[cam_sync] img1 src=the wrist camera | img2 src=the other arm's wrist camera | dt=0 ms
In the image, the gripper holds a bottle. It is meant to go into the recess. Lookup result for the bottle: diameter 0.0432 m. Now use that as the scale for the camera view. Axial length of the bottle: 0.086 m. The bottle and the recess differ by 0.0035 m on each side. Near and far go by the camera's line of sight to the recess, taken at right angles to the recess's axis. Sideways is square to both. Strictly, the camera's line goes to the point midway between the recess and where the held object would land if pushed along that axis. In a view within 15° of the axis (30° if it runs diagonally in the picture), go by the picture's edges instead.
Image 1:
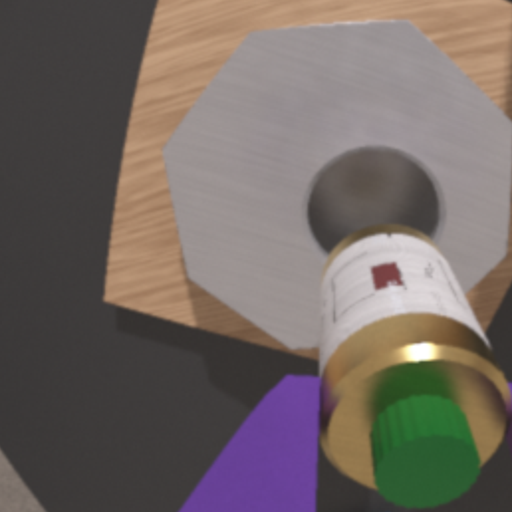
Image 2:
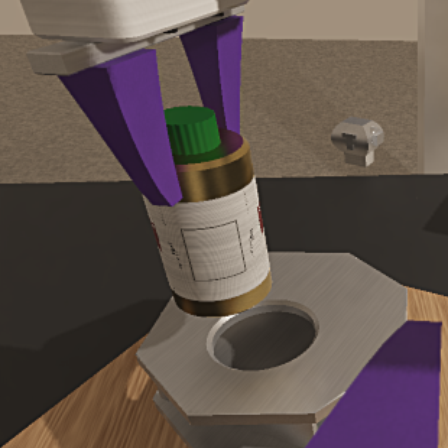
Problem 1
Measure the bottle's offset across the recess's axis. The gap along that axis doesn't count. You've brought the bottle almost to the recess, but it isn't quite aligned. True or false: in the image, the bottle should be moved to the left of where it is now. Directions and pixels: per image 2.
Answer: False
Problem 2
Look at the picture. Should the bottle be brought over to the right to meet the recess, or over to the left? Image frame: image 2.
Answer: right
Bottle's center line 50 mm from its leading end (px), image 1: (405, 369)
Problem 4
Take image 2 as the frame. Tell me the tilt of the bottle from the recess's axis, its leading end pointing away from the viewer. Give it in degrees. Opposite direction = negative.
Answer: 1
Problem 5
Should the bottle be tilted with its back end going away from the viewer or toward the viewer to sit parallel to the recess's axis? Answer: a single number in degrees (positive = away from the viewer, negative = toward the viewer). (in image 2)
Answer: 1
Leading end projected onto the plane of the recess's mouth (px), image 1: (378, 250)
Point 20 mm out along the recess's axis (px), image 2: (257, 301)
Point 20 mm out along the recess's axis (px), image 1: (378, 236)
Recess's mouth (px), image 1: (374, 216)
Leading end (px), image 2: (225, 291)
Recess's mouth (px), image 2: (264, 332)
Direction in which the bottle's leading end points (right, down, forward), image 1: [-0.03, -0.50, 0.87]
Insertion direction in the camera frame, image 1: [-0.02, -0.51, 0.86]
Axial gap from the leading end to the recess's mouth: 26.8 mm
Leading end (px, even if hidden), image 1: (384, 282)
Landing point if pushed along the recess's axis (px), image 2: (235, 333)
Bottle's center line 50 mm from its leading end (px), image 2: (203, 197)
